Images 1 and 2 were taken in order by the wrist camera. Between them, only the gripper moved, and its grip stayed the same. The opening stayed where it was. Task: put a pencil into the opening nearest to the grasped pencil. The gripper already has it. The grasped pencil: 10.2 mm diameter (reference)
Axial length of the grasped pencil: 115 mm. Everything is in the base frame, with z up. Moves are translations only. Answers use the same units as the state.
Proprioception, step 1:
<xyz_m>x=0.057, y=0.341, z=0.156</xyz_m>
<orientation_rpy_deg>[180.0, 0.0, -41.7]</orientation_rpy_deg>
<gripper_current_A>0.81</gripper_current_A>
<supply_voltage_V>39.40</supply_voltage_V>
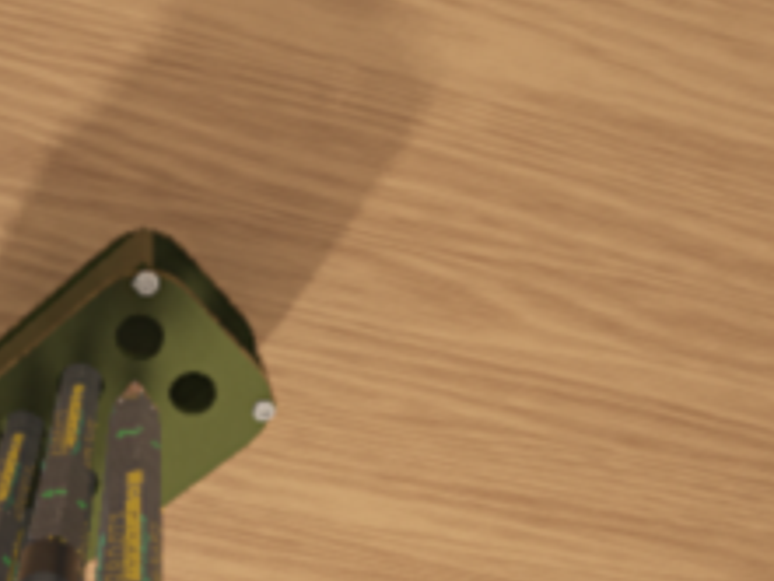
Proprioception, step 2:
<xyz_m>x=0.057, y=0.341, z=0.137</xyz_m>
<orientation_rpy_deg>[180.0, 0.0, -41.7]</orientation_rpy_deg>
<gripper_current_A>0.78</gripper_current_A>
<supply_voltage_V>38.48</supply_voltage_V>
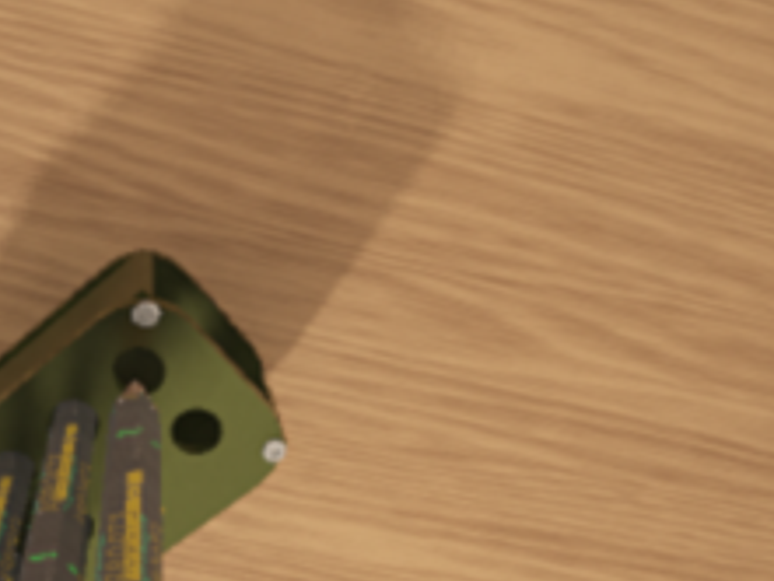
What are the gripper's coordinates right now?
x=0.057, y=0.341, z=0.137
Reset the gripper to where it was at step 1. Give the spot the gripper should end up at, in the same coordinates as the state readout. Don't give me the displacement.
x=0.057, y=0.341, z=0.156
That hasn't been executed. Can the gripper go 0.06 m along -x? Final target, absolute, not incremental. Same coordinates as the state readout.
x=-0.003, y=0.341, z=0.137
